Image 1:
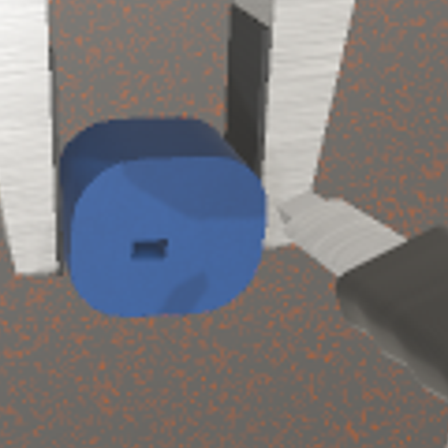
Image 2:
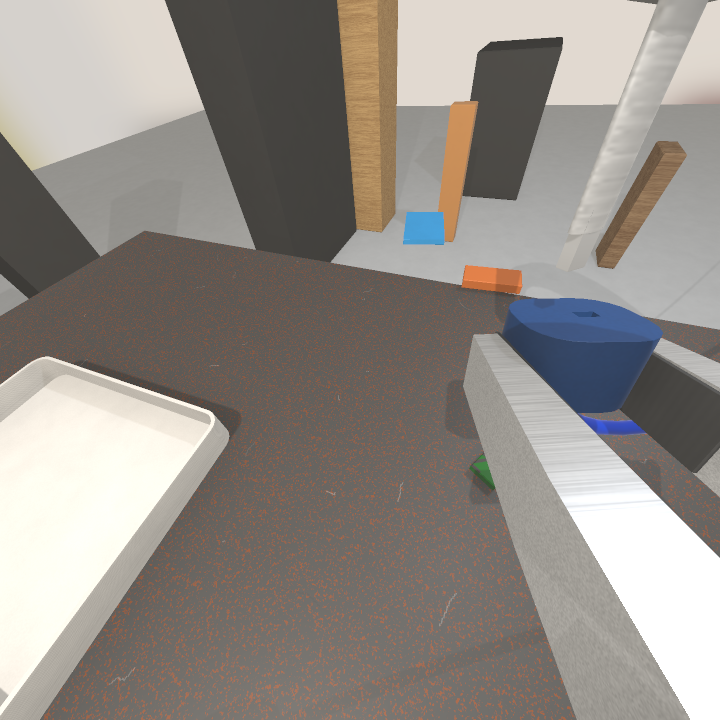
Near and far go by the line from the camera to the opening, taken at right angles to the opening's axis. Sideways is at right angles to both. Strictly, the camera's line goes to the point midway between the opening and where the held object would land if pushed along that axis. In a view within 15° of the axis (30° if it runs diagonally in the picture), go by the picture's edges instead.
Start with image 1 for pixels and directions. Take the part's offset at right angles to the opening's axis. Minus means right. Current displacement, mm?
-12.6 mm
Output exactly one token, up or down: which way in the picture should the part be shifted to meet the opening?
down
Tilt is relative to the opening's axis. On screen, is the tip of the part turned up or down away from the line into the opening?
down
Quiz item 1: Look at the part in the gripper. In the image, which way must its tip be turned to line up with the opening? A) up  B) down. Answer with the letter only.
A
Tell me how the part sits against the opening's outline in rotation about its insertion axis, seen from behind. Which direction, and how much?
Counterclockwise, 26 degrees
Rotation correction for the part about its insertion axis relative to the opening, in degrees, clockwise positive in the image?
+26
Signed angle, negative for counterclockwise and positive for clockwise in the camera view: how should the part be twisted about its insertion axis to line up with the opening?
26°
